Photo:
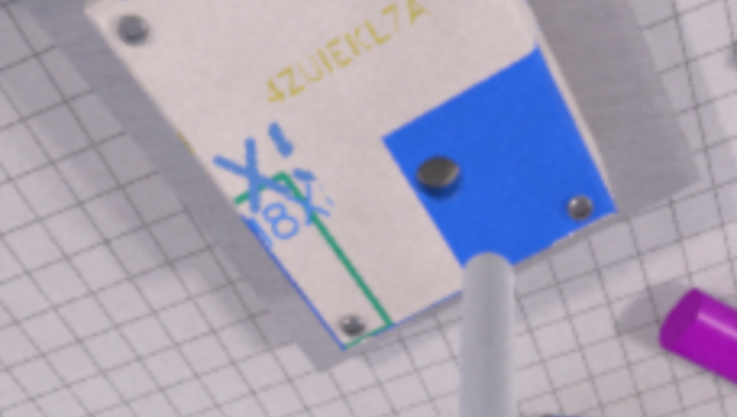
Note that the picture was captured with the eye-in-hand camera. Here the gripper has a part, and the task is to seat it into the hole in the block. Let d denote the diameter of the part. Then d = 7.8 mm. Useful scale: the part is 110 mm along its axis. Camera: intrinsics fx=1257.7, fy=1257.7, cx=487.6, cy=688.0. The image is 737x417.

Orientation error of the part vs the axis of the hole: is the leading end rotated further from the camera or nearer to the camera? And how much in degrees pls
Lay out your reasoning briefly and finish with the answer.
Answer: If it were straight, the part would be seen about 34° from end-on
It's seen about 29° from end-on
Its back end leans 34 - 29 = 5° nearer to the camera, so its leading end points further from the camera
Answer: 5 degrees further
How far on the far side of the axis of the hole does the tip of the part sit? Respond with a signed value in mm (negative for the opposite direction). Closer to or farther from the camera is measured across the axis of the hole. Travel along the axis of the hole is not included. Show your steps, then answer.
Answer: Leading end at (488, 276), hole at (438, 179)
Gap along the axis ≈ 44.6 mm
Pushed straight in, it lands at (463, 127)
Its miss has a component of 48.2 px nearer to the camera
Scale that way ≈ 5.32 px/mm
Offset = 48.2 / 5.32 = 9.1 mm
Answer: -9.1
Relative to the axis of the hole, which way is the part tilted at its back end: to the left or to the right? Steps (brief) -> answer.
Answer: Leading end at (488, 276)
30 mm back along its center line: (488, 389)
If it were straight, that would be at (509, 403)
The difference has a component of 19.0 px to the left
At about 7.26 px/mm, that's 19.0 / 7.26 = 2.6 mm
Its back end leans asin(2.6 / 30) = 5° that way, so its leading end points to the right
Answer: Left
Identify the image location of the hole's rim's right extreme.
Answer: (461, 176)
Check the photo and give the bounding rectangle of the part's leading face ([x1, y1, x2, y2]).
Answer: [462, 252, 513, 299]
